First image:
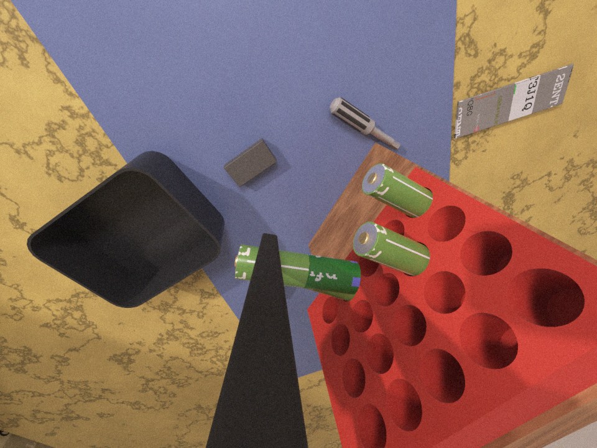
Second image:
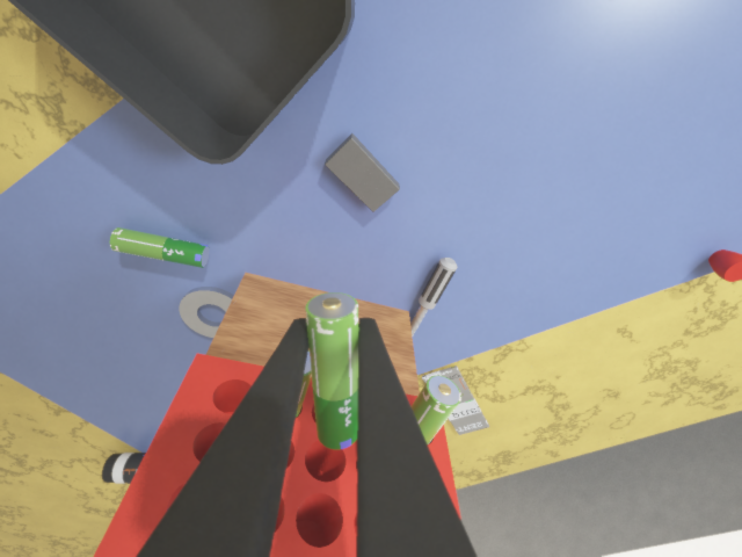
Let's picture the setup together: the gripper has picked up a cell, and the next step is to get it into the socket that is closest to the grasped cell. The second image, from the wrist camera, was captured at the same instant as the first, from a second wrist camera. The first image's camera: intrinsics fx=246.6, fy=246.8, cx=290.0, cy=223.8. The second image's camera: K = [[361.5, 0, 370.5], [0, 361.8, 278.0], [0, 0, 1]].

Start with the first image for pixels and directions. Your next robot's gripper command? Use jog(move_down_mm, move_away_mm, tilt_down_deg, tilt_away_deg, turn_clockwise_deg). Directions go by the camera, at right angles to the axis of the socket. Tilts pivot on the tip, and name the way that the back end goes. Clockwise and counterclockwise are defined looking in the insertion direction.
jog(0.5, -0.7, -10, -16, 0)
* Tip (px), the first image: [354, 277]
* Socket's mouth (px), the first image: [385, 289]
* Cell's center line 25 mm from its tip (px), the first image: [311, 271]
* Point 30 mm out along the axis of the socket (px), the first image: [345, 275]
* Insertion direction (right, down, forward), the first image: [0.87, 0.34, 0.36]
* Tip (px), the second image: [338, 431]
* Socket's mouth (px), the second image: [325, 459]
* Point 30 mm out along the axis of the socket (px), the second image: [341, 424]
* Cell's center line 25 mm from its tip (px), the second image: [336, 389]
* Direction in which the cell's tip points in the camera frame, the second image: [-0.01, 0.88, 0.48]
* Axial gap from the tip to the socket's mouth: 23.4 mm
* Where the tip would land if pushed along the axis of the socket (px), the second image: [326, 458]
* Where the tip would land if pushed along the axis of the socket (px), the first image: [385, 288]
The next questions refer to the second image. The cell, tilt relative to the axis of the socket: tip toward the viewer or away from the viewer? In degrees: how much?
Toward, 2 degrees
